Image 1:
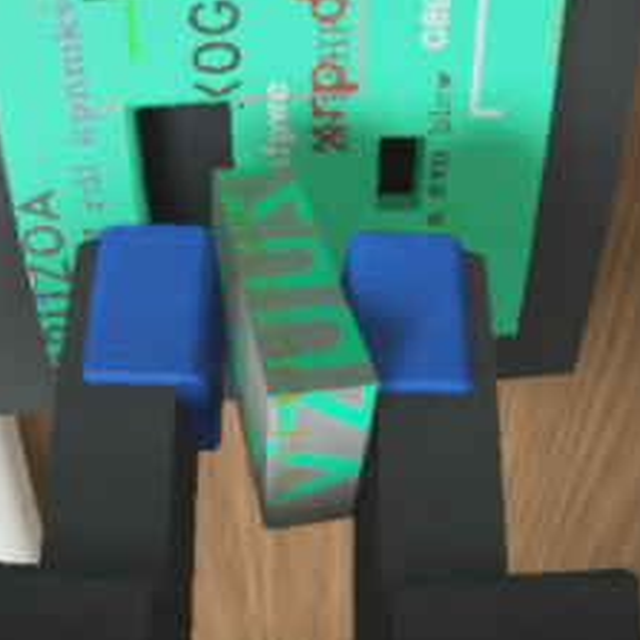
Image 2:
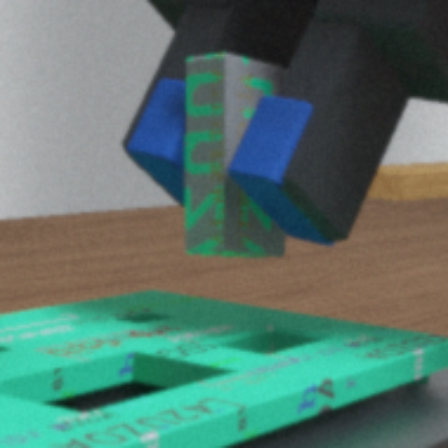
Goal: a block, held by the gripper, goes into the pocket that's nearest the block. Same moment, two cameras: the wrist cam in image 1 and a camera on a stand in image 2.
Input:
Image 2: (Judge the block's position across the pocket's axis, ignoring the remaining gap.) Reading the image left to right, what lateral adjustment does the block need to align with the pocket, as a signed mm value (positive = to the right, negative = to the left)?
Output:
+6.5 mm
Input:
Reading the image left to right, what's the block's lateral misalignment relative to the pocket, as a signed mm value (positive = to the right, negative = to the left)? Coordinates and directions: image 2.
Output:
-6.5 mm
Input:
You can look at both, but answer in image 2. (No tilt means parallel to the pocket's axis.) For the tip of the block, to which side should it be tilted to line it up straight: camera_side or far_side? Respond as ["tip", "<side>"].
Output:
["tip", "far_side"]
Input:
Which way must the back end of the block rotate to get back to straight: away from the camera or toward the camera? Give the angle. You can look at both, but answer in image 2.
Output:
Toward the camera, 10°
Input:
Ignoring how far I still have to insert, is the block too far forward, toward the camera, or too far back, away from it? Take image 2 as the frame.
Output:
It's too far back.
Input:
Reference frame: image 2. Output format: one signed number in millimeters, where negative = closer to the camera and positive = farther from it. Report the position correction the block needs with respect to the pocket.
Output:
-3.9
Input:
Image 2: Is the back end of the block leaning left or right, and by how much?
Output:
Left, 2°
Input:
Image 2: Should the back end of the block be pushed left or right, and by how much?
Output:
Right, 2°
